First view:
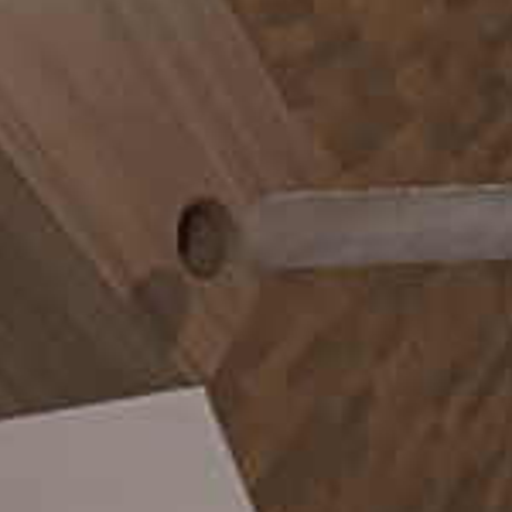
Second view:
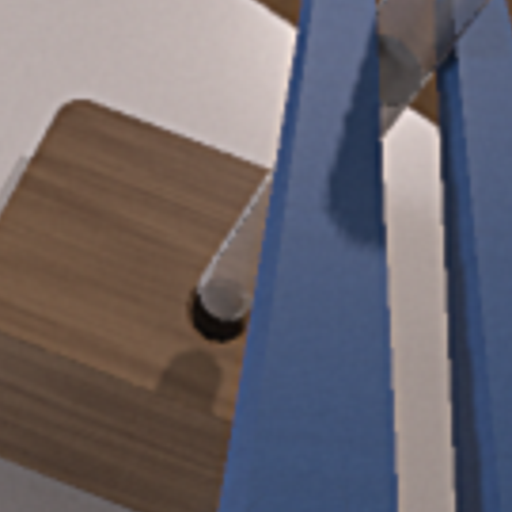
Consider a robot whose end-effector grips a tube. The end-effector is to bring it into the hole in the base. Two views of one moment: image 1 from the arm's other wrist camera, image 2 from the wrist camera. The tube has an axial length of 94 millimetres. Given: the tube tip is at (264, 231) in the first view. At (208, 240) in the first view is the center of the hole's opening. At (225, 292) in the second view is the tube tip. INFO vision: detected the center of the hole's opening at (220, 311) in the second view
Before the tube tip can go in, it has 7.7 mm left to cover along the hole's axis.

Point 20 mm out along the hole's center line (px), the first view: (362, 211)
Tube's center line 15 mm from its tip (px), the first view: (384, 226)
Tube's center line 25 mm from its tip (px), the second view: (270, 229)
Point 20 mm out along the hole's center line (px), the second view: (241, 251)
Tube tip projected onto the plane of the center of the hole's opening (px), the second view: (218, 314)
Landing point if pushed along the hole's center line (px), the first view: (205, 242)
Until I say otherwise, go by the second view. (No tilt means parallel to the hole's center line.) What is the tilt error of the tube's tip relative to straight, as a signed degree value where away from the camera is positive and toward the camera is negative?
+4°
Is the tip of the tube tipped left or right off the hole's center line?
Left
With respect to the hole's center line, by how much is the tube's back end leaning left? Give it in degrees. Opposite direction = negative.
-7
